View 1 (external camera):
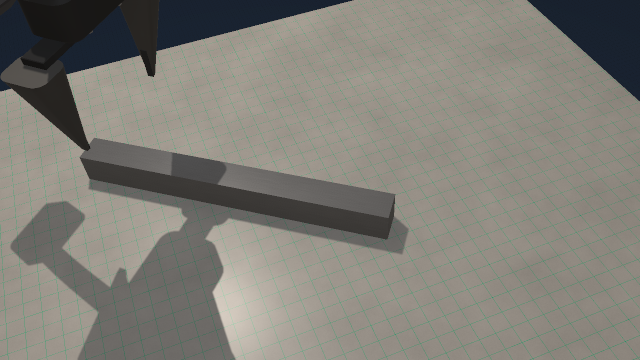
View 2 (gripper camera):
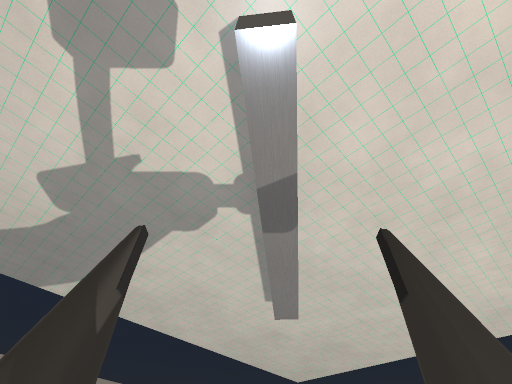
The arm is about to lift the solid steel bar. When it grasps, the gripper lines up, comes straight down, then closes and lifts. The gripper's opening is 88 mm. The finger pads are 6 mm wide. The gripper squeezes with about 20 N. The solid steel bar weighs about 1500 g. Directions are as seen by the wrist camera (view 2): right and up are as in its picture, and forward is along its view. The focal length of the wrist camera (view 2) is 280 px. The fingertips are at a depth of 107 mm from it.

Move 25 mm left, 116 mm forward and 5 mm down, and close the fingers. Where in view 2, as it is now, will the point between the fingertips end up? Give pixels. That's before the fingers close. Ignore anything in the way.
[227, 216]

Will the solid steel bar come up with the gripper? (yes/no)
no

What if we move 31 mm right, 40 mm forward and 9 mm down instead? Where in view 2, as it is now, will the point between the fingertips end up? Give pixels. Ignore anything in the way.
[318, 236]

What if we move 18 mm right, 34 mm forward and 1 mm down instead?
[295, 222]

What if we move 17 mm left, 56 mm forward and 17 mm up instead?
[230, 187]

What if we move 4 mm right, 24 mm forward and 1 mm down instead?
[268, 226]
